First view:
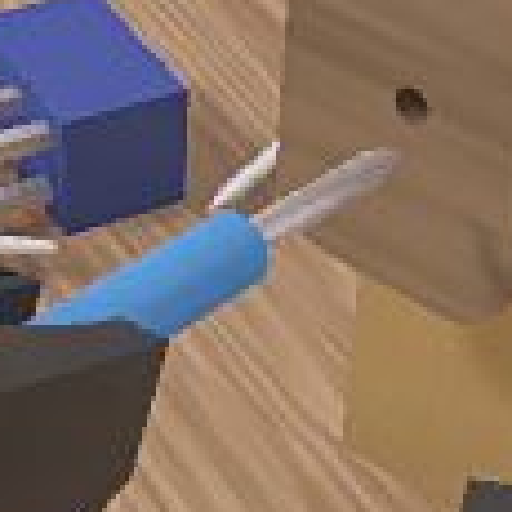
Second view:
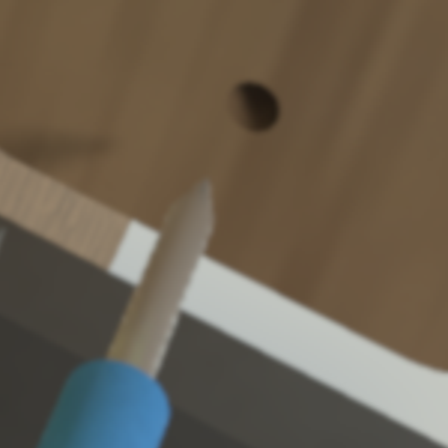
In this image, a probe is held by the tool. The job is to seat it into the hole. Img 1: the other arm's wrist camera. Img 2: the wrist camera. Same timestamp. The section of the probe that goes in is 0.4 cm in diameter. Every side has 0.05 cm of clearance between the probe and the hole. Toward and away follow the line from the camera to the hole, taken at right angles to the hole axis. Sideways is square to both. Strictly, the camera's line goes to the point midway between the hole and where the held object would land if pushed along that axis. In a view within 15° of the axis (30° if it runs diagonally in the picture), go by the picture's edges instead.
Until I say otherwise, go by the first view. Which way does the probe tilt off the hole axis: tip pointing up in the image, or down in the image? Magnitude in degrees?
Down, 3°
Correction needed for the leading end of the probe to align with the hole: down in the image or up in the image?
Up
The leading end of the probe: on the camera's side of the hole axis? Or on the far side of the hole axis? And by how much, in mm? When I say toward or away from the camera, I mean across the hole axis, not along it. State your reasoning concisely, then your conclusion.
The first view: tip at (400,150), hole at (411,106)
The second view: tip at (205,180), hole at (253,106)
Let g be the gap along the axis, d the offset away from the first view's camera, and s the offset downward in the first view
s ≈ 3.5 mm
In the first view it looks 4.1 mm out along the axis: 0.72 g + 0.7 d - 0.01 s = 4.1
In the second view it looks 0.7 mm across the axis (right is positive): -0.91 d - 0.41 s = 0.7
Solving: g = 8.0 mm, d = -2.3 mm
=> Camera's side, 2.3 mm
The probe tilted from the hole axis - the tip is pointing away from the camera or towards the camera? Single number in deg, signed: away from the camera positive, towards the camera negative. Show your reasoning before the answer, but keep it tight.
Tip at (400,150)
30 mm back along its center line: (245,243)
If it were straight, that would be at (230,272)
The difference has a component of 26.3 px towards the camera
At about 5.89 px/mm, that's 26.3 / 5.89 = 4.5 mm
Its back end leans asin(4.5 / 30) = 9° that way, so its tip points away from the camera
=> +9
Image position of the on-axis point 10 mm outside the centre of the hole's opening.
(361,141)
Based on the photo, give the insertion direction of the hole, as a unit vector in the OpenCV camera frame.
[0.56, -0.45, 0.70]
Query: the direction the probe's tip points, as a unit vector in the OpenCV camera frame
[0.49, -0.35, 0.80]
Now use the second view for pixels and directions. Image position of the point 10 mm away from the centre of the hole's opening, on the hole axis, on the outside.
(216,154)
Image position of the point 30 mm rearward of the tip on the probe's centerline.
(121,390)
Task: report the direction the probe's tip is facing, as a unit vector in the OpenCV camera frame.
[0.29, -0.50, 0.82]
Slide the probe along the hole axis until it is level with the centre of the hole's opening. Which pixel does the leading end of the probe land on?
(235,142)
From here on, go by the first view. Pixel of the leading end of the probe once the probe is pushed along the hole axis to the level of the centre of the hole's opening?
(439,122)
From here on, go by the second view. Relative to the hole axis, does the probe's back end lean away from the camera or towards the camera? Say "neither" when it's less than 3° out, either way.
neither
